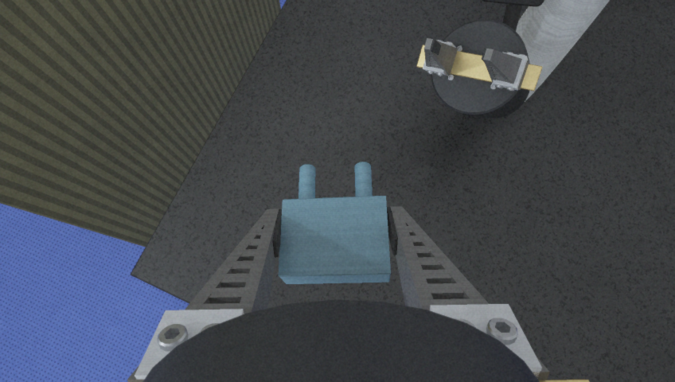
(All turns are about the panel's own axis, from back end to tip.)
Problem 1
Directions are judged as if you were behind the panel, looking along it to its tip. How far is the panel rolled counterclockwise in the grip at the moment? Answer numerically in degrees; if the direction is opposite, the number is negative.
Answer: 5
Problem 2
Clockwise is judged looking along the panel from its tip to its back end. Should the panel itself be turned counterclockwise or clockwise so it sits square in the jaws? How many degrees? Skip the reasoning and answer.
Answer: 5° counterclockwise
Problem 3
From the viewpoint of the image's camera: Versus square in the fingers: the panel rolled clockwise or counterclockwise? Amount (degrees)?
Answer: 5° counterclockwise
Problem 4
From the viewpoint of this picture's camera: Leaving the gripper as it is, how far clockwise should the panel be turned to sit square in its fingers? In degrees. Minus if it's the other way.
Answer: 5
